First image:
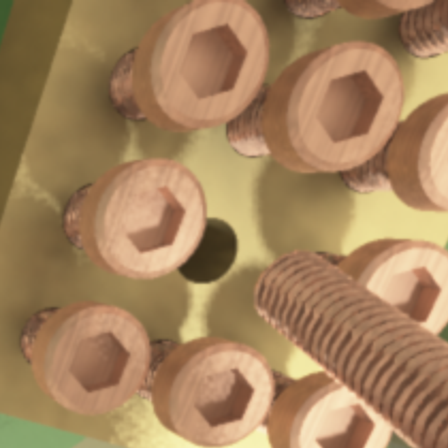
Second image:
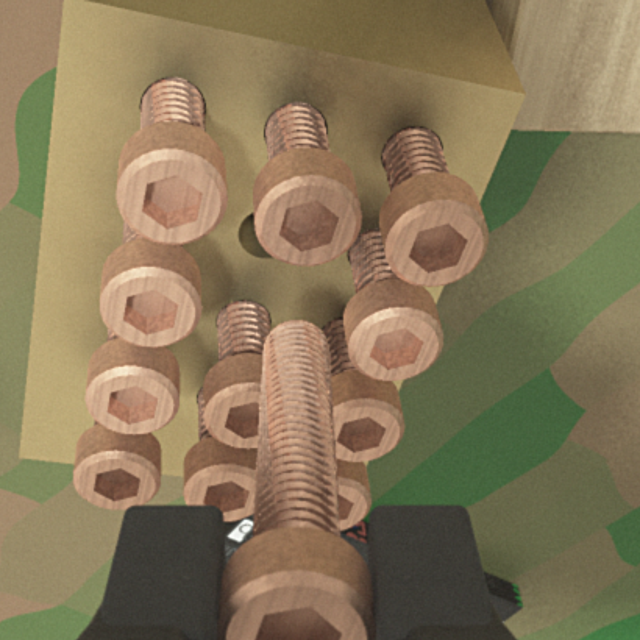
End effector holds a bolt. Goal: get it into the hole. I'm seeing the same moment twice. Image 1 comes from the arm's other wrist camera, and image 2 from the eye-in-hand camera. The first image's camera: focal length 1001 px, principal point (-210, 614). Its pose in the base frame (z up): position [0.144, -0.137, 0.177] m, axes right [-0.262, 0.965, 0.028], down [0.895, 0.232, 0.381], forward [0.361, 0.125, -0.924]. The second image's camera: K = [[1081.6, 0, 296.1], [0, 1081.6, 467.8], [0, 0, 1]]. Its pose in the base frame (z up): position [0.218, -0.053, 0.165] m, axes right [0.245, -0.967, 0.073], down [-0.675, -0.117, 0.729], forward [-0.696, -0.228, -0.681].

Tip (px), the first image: (288, 285)
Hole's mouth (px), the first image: (206, 251)
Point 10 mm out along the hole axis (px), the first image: (240, 255)
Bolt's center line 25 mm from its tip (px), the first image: (425, 391)
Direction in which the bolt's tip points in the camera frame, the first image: [-0.09, -0.62, 0.78]
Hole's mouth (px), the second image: (267, 234)
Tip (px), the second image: (296, 348)
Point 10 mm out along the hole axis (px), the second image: (271, 278)
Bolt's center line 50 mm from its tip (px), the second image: (296, 608)
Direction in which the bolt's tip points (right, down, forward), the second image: [0.00, -0.51, 0.86]
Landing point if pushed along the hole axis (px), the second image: (282, 219)
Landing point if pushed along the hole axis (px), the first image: (188, 269)
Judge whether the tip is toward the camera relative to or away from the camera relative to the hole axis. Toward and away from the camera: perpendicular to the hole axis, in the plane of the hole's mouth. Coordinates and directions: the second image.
Toward
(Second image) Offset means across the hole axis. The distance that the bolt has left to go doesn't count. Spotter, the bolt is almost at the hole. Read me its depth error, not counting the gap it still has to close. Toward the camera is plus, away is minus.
+2 mm
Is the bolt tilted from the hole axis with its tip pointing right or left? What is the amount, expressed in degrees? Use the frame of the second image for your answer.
Right, 3 deg
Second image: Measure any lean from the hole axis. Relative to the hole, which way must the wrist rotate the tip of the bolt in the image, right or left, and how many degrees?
Left, 3 degrees
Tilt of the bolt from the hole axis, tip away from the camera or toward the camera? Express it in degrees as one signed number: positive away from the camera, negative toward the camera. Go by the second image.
16
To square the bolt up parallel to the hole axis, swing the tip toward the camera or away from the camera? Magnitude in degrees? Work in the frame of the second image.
Toward, 16 deg
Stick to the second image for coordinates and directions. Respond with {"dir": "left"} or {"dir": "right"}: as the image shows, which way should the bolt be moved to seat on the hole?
{"dir": "left"}
